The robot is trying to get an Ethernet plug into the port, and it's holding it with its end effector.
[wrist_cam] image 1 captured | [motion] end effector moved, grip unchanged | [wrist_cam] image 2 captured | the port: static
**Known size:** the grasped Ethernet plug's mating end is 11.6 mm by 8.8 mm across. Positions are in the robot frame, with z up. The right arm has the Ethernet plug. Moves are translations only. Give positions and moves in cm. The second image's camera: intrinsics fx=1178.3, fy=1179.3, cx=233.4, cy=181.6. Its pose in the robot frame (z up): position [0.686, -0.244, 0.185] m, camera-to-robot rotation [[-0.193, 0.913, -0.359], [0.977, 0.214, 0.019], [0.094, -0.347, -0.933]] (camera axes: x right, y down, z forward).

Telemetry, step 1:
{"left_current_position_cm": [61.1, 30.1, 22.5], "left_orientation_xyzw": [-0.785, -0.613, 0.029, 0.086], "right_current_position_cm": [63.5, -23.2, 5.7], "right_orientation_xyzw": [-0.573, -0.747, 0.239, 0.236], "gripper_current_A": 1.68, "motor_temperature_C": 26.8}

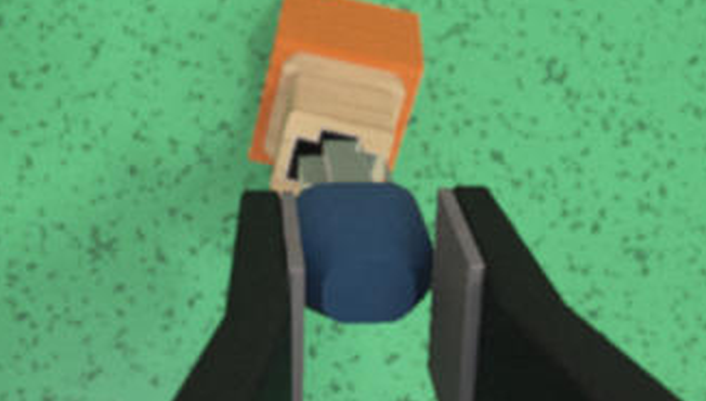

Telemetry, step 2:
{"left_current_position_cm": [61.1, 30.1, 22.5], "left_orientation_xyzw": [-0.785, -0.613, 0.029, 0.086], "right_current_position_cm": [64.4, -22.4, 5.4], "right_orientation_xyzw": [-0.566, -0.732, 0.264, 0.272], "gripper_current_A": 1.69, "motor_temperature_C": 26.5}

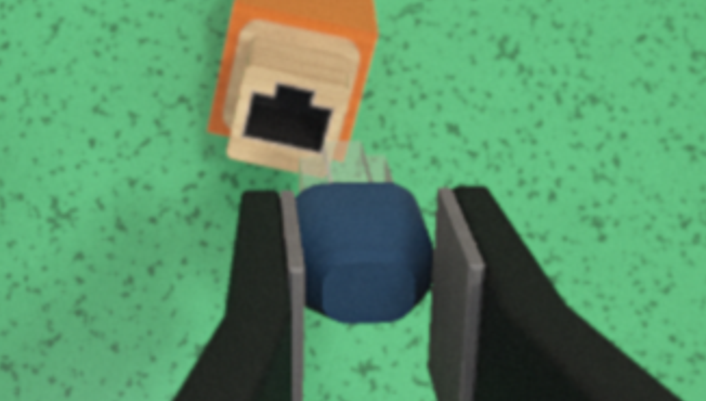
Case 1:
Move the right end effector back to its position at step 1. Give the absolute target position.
[63.5, -23.2, 5.7]

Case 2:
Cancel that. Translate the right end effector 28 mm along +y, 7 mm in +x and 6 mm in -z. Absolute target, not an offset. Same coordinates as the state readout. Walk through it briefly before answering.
Now at [64.4, -22.4, 5.4]
Move by [0.7, 2.8, -0.6]
x: 64.4 + 0.7 = 65.1
y: -22.4 + 2.8 = -19.6
z: 5.4 - 0.6 = 4.8
Answer: [65.1, -19.6, 4.8]
